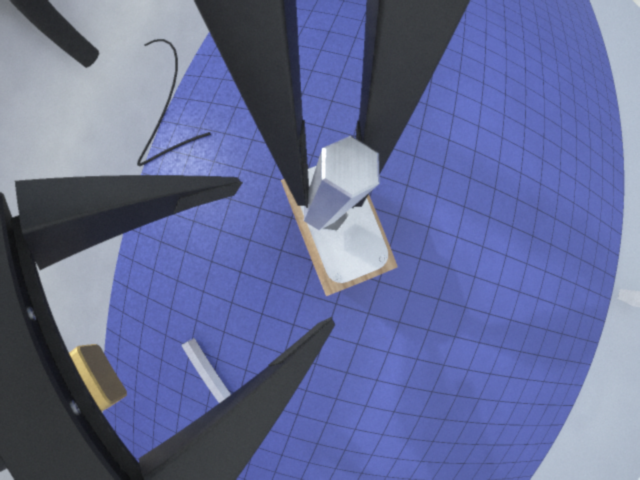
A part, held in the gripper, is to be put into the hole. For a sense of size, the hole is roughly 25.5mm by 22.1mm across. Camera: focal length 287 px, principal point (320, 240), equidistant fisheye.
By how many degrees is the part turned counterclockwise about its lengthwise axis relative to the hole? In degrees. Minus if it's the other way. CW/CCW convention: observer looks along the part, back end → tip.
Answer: -23
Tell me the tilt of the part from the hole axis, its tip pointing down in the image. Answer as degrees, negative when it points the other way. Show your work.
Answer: Tip at (319, 213)
50 mm back along its center line: (332, 193)
If it were straight, that would be at (315, 198)
The difference has a component of 5.4 px up in the image
At about 2.18 px/mm, that's 5.4 / 2.18 = 2.5 mm
Its back end leans asin(2.5 / 50) = 3° that way, so its tip points down in the image
Answer: 3
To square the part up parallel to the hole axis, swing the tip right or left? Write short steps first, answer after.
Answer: Tip at (319, 213)
50 mm back along its center line: (332, 193)
If it were straight, that would be at (315, 198)
The difference has a component of 17.1 px right
At about 2.23 px/mm, that's 17.1 / 2.23 = 7.7 mm
Its back end leans asin(7.7 / 50) = 9° that way, so its tip points left
Answer: Right
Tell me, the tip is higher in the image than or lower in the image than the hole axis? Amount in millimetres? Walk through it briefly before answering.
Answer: Tip at (319, 213), hole at (330, 213)
Gap along the axis ≈ 22.1 mm
Pushed straight in, it lands at (320, 217)
Its miss has a component of 3.7 px down in the image
Scale that way ≈ 1.43 px/mm
Offset = 3.7 / 1.43 = 2.6 mm
Answer: 2.6 mm lower
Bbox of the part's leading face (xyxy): [305, 198, 333, 228]
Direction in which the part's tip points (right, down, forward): [-0.12, 0.09, 0.99]
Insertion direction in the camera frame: [0.03, 0.04, 1.00]
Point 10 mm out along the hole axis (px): (330, 211)
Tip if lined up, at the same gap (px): (330, 208)
